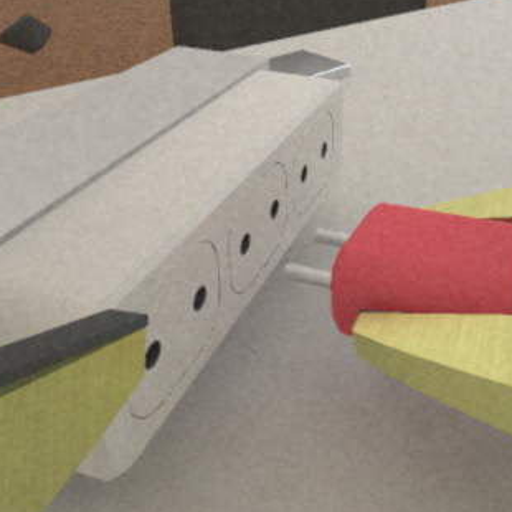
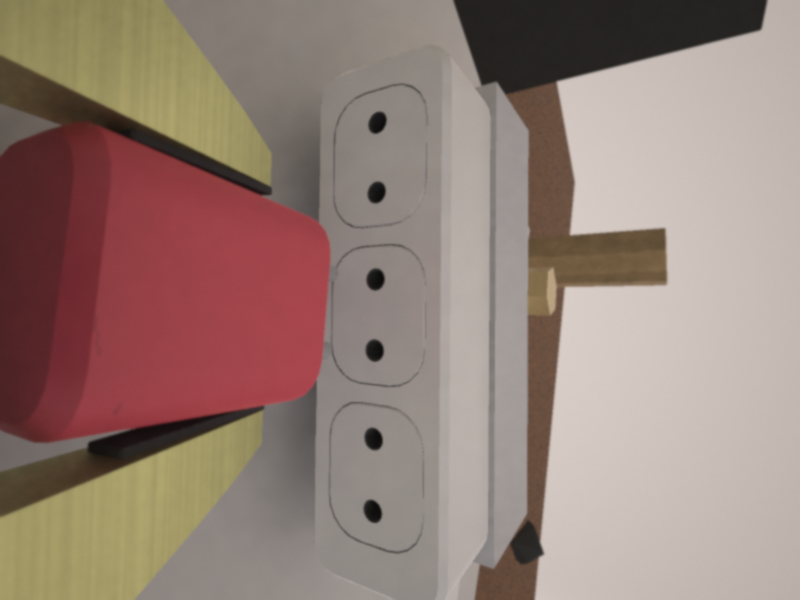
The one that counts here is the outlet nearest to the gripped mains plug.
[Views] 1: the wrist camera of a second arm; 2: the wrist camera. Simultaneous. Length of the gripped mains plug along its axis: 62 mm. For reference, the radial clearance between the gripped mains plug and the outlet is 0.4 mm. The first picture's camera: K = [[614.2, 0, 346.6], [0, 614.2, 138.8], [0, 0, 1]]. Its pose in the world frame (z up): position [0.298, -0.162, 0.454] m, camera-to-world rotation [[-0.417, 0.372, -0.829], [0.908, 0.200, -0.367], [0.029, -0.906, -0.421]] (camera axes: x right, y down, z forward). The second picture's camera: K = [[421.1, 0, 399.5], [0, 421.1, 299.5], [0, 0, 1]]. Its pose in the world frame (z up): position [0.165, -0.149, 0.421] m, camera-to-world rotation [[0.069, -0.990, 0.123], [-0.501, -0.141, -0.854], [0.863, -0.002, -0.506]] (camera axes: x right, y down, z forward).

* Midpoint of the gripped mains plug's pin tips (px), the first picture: (301, 251)
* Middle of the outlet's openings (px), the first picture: (260, 225)
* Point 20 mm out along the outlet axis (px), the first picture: (328, 240)
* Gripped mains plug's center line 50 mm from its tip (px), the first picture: (483, 288)
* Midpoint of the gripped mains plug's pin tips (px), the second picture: (329, 312)
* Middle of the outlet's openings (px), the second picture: (375, 314)
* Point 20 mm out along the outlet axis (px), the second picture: (325, 315)
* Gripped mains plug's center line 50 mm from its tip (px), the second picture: (121, 287)
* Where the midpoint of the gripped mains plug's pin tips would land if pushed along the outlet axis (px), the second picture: (359, 312)
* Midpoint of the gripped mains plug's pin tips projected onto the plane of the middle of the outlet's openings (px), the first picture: (260, 242)

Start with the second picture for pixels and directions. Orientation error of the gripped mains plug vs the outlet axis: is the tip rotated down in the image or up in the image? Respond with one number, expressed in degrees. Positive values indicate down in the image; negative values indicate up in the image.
4

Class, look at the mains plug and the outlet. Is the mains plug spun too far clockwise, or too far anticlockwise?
clockwise

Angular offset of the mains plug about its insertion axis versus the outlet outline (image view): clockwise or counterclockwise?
clockwise

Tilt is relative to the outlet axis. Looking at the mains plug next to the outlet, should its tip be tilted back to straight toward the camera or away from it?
Its tip should be tilted back toward the camera.

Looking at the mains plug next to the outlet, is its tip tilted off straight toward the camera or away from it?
Its tip is tilted off away from the camera.

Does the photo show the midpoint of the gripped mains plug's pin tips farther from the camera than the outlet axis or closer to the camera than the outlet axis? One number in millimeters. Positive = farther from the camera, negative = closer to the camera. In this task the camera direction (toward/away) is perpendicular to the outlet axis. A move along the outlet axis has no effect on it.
5.2

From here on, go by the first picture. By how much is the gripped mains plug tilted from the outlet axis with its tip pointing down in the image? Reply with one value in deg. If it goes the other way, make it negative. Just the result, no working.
1

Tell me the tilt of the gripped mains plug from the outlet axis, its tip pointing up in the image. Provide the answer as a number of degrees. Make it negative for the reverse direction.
-1
